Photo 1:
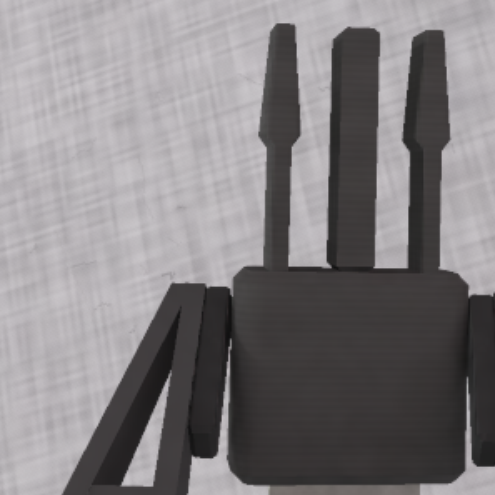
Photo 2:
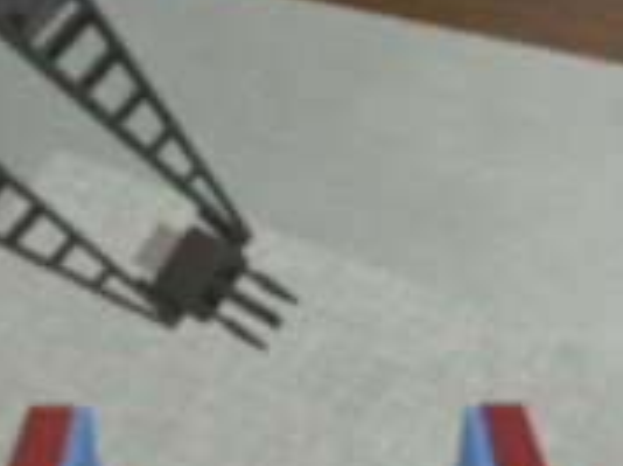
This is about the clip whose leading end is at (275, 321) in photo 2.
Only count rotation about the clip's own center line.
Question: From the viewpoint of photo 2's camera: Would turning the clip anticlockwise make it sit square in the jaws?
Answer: no
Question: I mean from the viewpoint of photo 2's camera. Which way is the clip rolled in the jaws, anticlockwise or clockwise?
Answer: anticlockwise
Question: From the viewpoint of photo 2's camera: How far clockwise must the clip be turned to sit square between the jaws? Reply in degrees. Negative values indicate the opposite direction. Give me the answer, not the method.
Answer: 8.6
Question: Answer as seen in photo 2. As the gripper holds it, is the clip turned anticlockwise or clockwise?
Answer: anticlockwise
